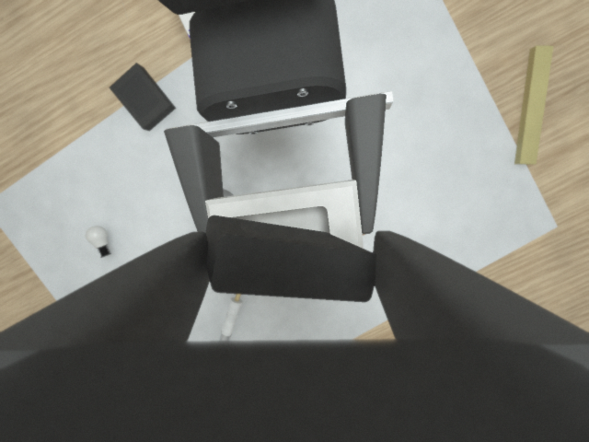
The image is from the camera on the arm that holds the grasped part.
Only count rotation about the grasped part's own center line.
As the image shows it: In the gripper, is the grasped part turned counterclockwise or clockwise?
Clockwise
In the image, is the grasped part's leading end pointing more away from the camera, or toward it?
Away
